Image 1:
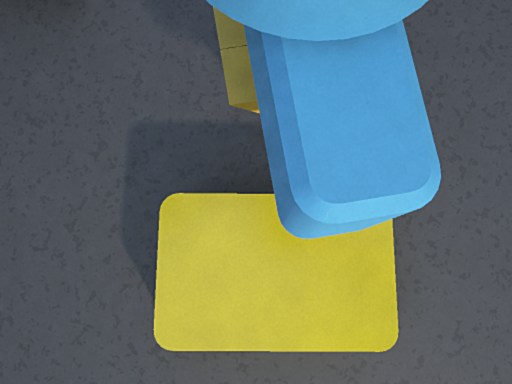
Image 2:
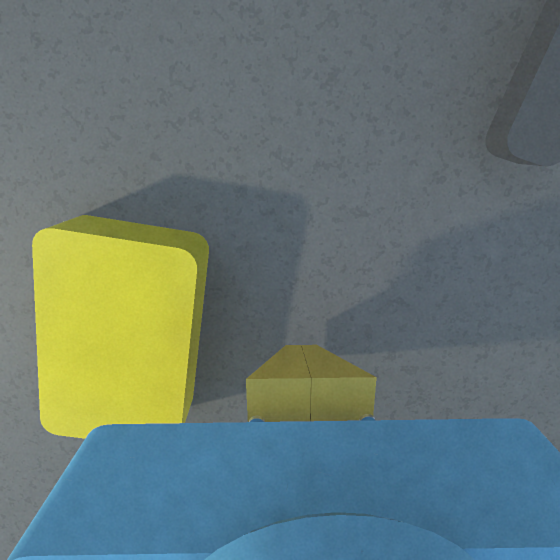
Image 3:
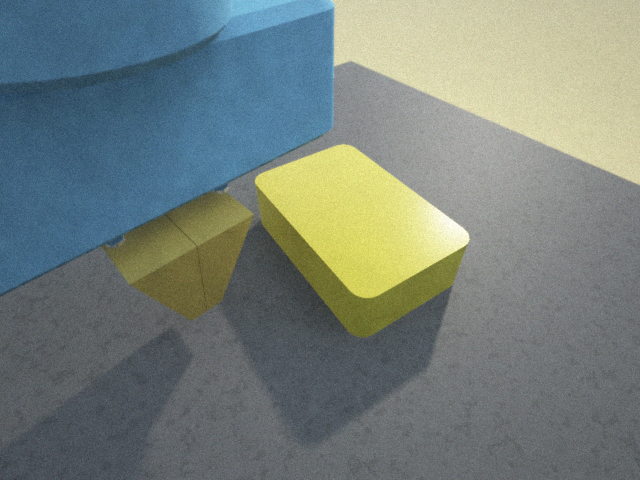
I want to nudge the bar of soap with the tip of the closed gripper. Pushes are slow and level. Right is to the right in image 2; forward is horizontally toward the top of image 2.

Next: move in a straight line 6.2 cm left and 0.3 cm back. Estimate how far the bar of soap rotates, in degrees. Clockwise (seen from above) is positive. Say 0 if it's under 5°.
9
